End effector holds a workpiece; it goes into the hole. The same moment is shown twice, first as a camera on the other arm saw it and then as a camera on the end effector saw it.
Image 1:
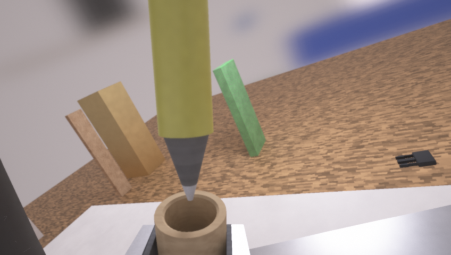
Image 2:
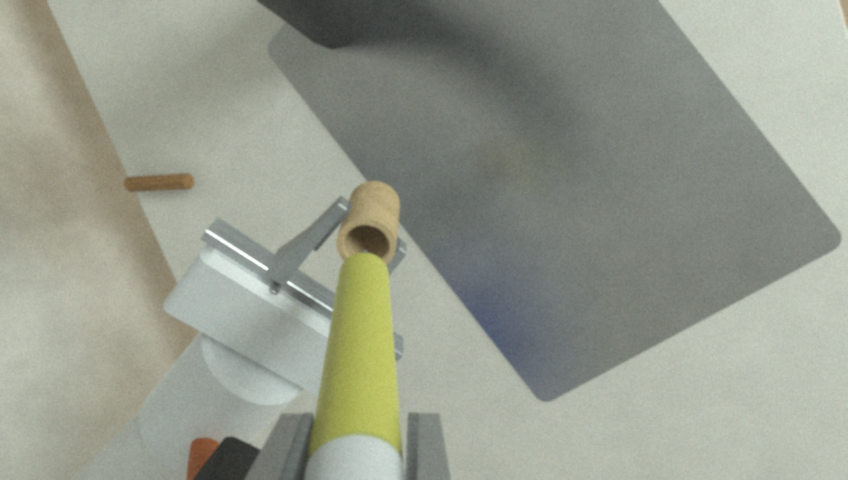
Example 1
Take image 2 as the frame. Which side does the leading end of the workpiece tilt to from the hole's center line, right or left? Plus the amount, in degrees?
left, 3°

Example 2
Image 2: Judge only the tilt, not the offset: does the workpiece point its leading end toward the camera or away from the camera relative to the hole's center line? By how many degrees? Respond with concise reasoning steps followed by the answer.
Leading end at (364, 252)
50 mm back along its center line: (362, 308)
If it were straight, that would be at (348, 330)
The difference has a component of 22.1 px toward the camera
At about 2.43 px/mm, that's 22.1 / 2.43 = 9.1 mm
Its tail end leans asin(9.1 / 50) = 10° that way, so its leading end points away from the camera
Answer: away, 10°
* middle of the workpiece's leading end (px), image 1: (190, 199)
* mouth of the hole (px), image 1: (190, 211)
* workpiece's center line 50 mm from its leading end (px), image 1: (181, 53)
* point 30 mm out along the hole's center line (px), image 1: (186, 133)
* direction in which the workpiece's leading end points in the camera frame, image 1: [0.03, 0.99, 0.16]
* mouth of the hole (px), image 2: (366, 245)
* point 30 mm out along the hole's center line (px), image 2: (357, 285)
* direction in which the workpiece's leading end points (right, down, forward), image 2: [-0.10, -0.34, 0.94]
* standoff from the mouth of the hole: 5.1 mm
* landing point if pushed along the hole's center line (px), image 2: (366, 246)
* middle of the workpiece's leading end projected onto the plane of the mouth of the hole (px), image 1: (191, 211)

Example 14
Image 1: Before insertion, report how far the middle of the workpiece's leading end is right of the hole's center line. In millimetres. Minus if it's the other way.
0.1
